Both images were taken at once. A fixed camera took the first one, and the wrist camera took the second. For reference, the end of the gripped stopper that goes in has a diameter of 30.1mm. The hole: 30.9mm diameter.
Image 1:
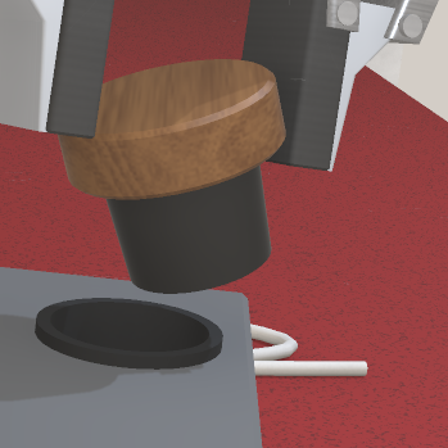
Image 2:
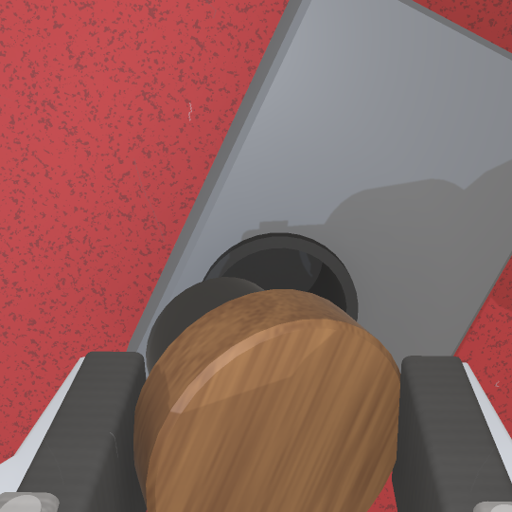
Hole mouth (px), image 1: [129, 325]
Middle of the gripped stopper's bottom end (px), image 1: [200, 261]
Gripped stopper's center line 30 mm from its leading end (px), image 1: [168, 117]
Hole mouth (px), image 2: [278, 313]
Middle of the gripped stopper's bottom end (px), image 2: [216, 343]
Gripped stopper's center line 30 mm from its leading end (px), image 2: [278, 437]
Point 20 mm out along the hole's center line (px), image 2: [286, 363]
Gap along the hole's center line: 12.8 mm
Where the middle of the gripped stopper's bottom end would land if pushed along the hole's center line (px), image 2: [217, 313]
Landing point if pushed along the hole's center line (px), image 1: [193, 324]
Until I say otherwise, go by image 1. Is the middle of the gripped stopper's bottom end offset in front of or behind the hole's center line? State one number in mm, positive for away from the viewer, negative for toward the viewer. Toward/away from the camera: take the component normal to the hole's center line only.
5.4
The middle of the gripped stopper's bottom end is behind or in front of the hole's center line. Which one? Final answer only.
Behind
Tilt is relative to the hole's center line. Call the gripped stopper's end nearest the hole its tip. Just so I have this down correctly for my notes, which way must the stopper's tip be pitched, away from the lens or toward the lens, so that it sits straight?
Toward
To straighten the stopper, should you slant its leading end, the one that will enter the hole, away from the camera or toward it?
toward
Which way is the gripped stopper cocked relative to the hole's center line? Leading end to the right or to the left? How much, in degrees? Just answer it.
Right, 17.6°
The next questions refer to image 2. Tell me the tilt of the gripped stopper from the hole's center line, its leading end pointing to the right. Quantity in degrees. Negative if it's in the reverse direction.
-19.5
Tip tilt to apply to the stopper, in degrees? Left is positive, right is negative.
-19.5°
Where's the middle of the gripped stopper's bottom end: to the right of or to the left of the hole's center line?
Left
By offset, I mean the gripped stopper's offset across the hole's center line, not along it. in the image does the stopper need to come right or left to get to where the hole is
right
